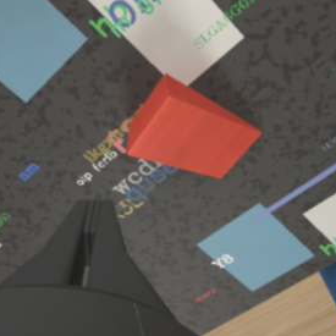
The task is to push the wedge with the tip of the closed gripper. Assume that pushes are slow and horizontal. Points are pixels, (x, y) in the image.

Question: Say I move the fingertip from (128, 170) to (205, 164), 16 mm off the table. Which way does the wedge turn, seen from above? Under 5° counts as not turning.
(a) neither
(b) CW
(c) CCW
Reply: c
